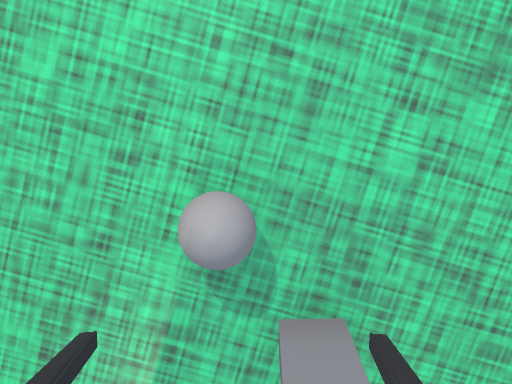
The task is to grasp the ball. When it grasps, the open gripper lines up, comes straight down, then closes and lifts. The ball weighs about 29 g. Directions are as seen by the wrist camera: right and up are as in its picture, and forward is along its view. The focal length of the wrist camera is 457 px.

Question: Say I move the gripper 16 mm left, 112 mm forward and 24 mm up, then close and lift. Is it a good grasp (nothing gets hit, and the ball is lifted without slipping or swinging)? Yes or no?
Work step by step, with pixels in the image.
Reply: Open fingertips: (138, 234) and (292, 234)
Their height above the table: 28 mm
Way in: clear.
The fingers overlap it by 18 mm from their tips.
Width at the pads: 43 mm
Once gripped, the pads press on it about 10° from head-on.
Weight: about 29 g
Center of mass: (217, 230), 1 mm horizontally from the middle of where it's gripped
The pads can hold that.
Answer: Yes
